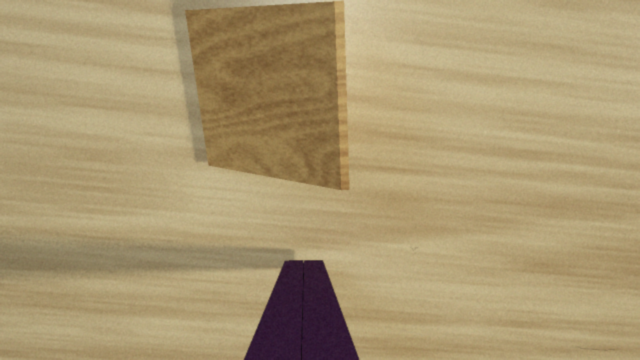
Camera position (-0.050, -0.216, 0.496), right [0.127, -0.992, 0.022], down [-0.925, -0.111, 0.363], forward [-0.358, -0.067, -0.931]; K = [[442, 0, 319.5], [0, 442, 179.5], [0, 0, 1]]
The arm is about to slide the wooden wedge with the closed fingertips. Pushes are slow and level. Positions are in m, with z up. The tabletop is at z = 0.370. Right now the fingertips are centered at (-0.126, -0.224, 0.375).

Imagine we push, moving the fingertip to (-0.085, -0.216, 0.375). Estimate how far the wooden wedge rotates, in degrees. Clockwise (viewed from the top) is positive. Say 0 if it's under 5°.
0

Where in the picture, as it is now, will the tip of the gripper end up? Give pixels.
(293, 139)

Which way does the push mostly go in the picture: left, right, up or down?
up

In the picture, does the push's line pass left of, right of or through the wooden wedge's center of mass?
Through it
